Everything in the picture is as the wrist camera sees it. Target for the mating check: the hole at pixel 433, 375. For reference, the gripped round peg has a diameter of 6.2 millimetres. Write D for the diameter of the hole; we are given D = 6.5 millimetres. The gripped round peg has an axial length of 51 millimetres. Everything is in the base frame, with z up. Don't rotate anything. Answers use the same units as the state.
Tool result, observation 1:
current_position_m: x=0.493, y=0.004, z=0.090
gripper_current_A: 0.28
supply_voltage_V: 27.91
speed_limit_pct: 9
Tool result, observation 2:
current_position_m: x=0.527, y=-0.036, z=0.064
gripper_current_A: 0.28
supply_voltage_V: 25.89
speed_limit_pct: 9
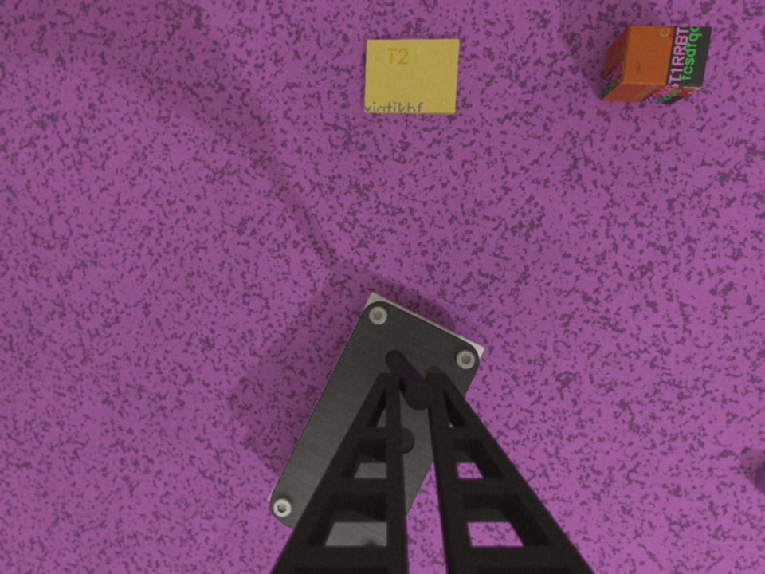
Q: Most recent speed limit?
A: 9%
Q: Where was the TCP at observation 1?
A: x=0.493, y=0.004, z=0.090
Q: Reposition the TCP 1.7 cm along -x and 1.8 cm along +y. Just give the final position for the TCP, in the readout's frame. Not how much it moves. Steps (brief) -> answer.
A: Now at x=0.527, y=-0.036, z=0.064
Move by x=-0.017, y=0.018, z=0.000
x: 0.527 - 0.017 = 0.510
y: -0.036 + 0.018 = -0.018
z: 0.064 + 0.000 = 0.064
Answer: x=0.510, y=-0.018, z=0.064
